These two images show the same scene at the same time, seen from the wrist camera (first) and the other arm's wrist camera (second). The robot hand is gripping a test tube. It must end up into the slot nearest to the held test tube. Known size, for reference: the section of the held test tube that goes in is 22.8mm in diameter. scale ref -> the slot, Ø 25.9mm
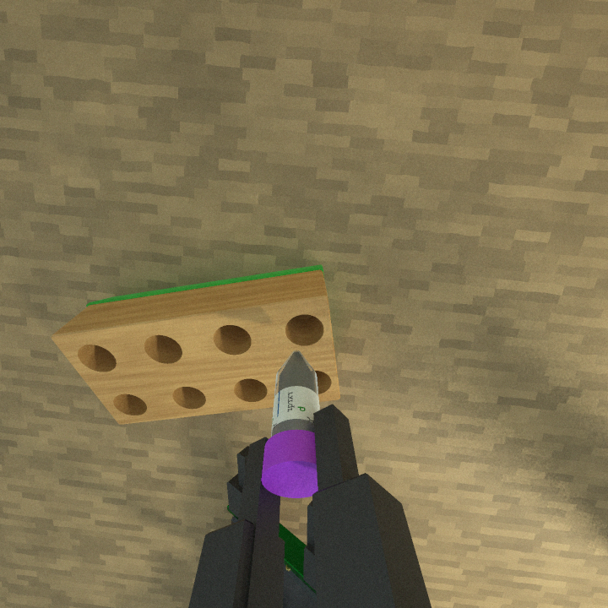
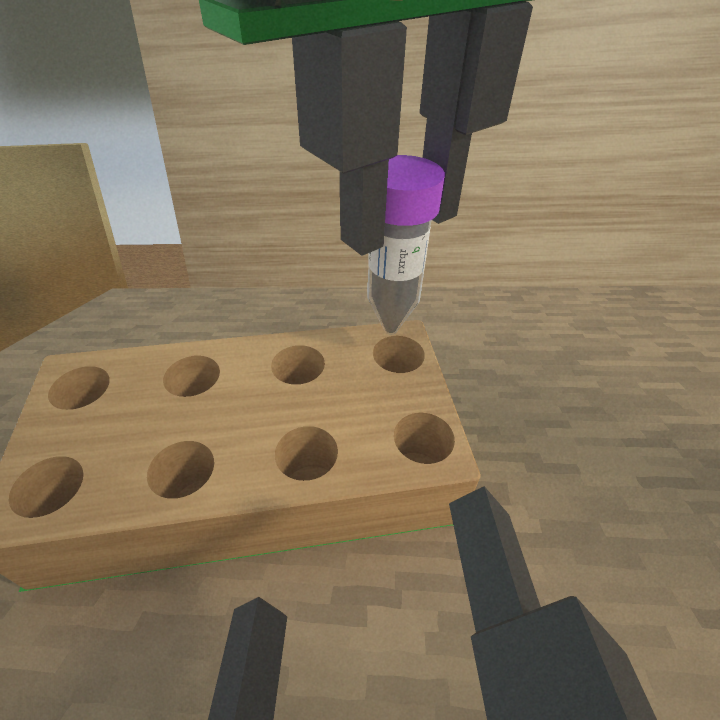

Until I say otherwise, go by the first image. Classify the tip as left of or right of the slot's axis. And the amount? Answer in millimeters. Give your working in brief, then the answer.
Tip at (296, 353), slot at (304, 330)
Gap along the axis ≈ 19.0 mm
Pushed straight in, it lands at (296, 335)
Its miss has a component of 8.2 px left
Scale that way ≈ 1.49 px/mm
Offset = 8.2 / 1.49 = 5.5 mm
Final answer: left, 5.5 mm
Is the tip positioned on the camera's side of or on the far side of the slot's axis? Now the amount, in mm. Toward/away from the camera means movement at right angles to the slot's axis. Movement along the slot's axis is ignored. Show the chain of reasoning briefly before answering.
The first image: tip at (296, 353), slot at (304, 330)
The second image: tip at (390, 330), slot at (398, 353)
Let g be the gap along the axis, d the offset away from the first image's camera, and s the offset to the right in the first image
s ≈ -5.5 mm
In the first image it looks 14.0 mm out along the axis: 0.59 g + 0.81 d + 0.02 s = 14.0
In the second image it looks 10.1 mm out along the axis: 0.7 g - 0.7 d + 0.11 s = 10.1
Solving: g = 18.9 mm, d = 3.6 mm
Final answer: far side, 3.6 mm
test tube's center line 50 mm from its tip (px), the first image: (296, 424)
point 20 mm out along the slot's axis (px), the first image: (305, 350)
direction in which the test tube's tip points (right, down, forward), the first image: [0.00, -0.52, 0.85]
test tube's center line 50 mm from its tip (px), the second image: (399, 235)
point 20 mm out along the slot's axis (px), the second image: (402, 323)
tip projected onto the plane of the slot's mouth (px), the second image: (388, 358)
